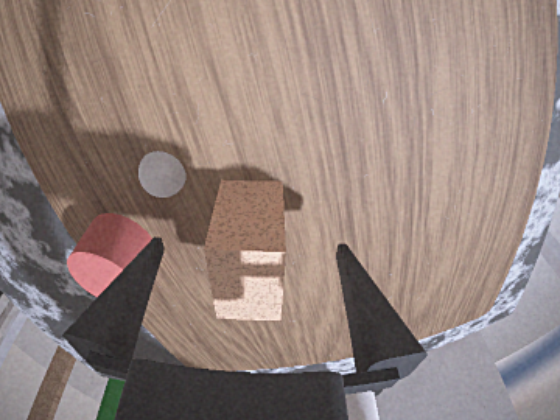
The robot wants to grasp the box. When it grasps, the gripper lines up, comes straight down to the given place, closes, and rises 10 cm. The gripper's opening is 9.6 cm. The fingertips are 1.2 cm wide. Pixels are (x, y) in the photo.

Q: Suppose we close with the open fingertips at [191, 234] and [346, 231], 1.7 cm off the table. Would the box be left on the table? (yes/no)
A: no
